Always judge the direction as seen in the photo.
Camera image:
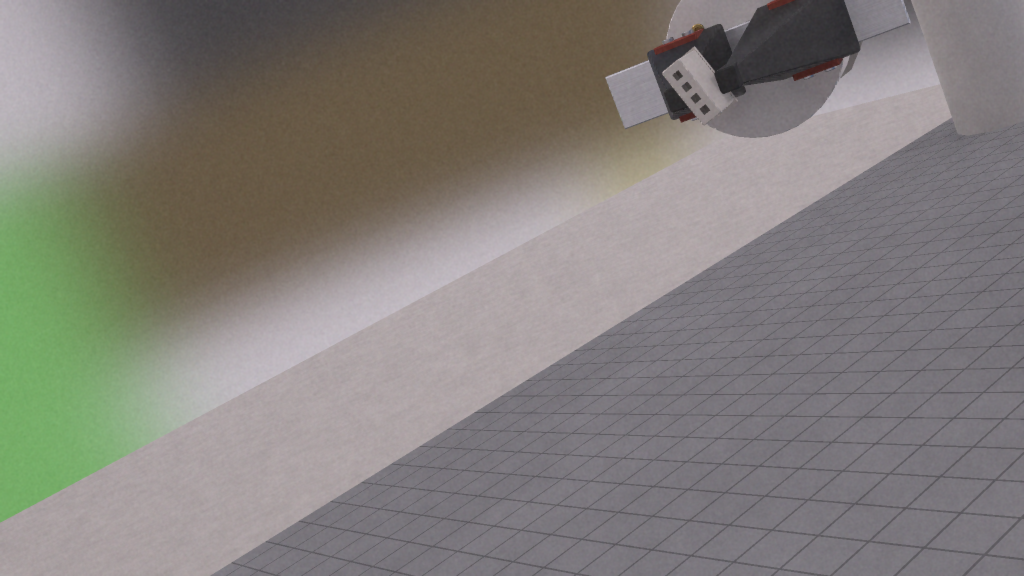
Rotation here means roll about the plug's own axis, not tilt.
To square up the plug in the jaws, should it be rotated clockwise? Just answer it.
Yes
